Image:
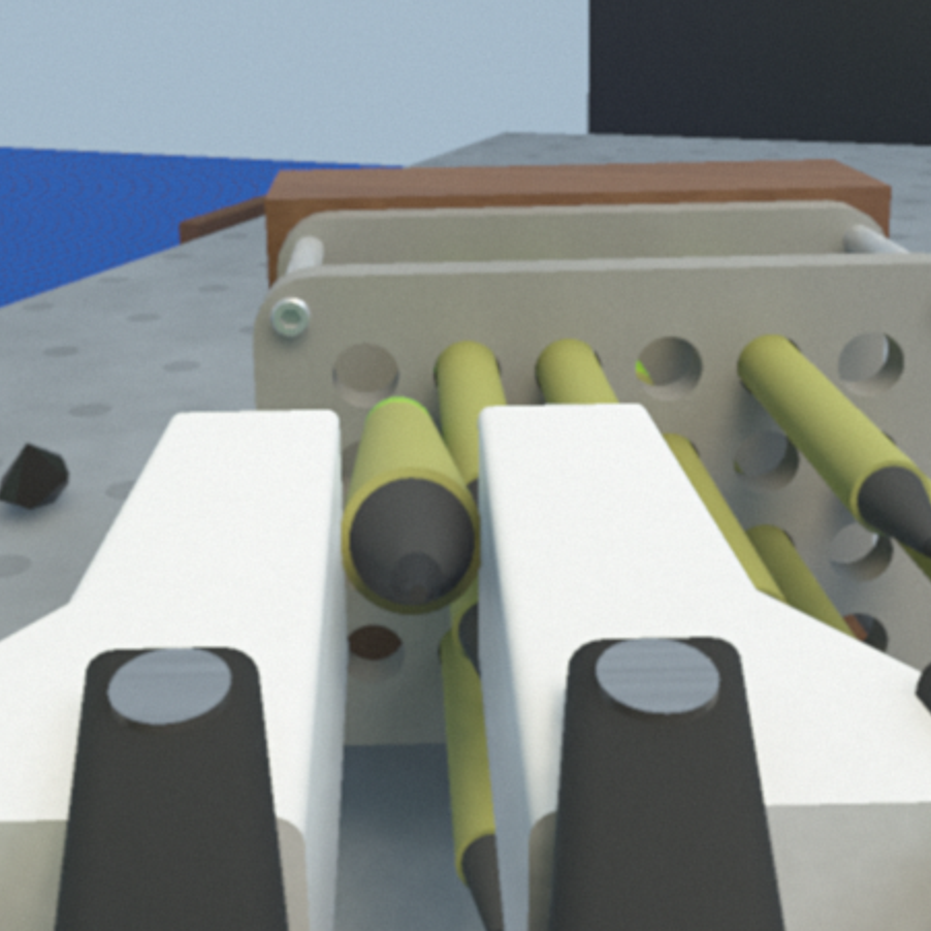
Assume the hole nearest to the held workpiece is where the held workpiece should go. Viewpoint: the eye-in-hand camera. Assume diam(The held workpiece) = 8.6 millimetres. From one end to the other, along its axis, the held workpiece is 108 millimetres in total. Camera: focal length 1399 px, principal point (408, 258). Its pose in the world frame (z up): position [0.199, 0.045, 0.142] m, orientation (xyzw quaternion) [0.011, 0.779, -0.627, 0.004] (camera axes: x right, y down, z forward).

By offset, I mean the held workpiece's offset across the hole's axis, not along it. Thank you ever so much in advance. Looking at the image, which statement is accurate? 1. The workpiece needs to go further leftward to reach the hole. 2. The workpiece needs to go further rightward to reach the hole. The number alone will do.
1
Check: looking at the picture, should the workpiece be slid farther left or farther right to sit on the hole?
Farther left
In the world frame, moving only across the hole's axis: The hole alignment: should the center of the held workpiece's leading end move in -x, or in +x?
+x
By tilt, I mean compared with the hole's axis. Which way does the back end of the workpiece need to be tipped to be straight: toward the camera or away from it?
The back end needs to be tipped away from the camera.
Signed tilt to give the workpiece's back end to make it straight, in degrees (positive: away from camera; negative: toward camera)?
+15°
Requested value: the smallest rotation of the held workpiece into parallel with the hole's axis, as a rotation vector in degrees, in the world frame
[-15, 0, -1]
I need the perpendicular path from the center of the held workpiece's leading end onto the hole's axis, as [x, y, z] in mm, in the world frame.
[4.5, 0.0, 0.2]
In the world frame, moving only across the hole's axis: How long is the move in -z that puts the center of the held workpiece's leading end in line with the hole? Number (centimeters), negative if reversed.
0.0
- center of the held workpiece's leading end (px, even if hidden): (398, 431)
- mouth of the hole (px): (365, 375)
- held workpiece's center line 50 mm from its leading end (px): (403, 471)
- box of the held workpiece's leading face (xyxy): [371, 405, 424, 458]
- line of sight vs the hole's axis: 17°
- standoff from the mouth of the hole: 2.3 cm
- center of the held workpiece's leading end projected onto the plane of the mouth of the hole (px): (397, 376)
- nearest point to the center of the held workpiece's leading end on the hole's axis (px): (362, 431)
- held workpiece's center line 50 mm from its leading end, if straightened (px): (400, 620)
